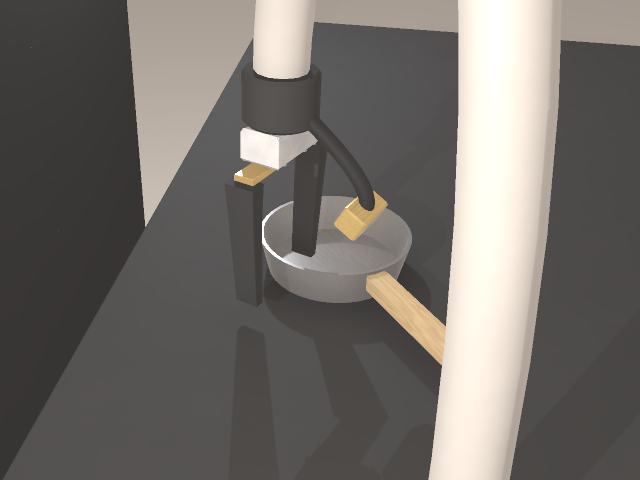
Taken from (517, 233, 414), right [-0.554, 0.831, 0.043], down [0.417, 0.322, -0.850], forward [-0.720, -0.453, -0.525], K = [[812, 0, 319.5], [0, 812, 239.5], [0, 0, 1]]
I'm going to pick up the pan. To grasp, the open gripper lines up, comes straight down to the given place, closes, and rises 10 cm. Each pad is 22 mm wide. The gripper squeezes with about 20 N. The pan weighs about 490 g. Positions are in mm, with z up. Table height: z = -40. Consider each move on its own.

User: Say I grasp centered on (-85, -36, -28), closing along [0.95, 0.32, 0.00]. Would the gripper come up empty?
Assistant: Yes.

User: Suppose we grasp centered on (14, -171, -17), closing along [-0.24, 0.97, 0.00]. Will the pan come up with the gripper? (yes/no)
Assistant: no

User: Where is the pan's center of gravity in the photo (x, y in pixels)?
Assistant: (339, 258)
